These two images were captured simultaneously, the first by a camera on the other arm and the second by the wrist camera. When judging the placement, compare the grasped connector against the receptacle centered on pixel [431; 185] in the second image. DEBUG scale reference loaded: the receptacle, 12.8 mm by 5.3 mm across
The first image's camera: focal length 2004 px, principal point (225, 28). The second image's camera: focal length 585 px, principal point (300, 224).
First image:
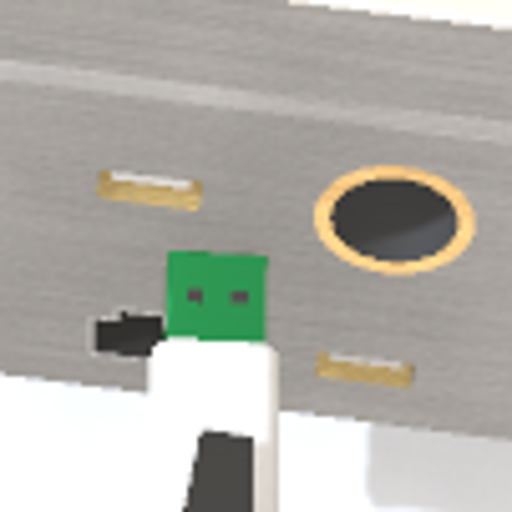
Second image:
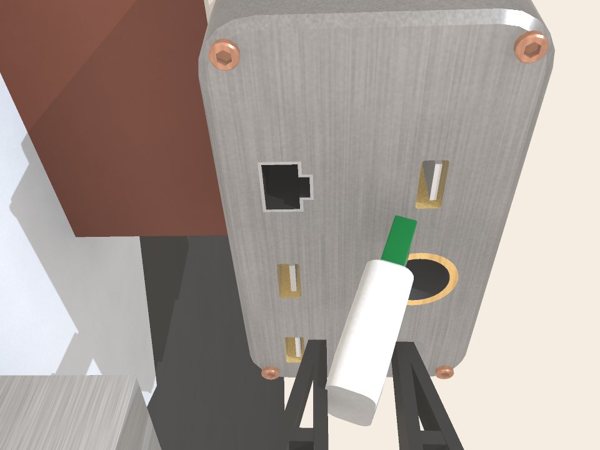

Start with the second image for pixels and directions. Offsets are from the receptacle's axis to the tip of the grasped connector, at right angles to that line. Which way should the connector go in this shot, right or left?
It should go right.
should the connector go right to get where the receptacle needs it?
yes
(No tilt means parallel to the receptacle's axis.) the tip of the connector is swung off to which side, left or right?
right
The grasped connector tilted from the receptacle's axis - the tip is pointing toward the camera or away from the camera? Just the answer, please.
Toward
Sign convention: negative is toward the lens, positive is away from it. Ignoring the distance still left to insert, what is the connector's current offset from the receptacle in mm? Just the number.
7.7
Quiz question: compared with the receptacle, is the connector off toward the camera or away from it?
Away from it
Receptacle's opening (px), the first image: (149, 190)
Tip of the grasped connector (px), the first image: (216, 258)
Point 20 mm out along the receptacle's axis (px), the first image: (126, 317)
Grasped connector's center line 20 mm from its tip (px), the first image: (213, 417)
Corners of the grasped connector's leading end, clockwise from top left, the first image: (168, 249), (267, 254), (263, 267), (165, 262)
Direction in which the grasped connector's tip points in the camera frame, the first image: [0.02, -0.88, 0.47]
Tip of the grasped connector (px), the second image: (402, 235)
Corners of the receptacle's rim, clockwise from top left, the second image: (421, 160), (449, 160), (440, 208), (415, 208)
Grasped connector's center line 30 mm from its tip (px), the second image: (361, 365)
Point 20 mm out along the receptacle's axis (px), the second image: (447, 262)
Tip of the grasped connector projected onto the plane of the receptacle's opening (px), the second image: (400, 218)
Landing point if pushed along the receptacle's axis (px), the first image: (220, 228)
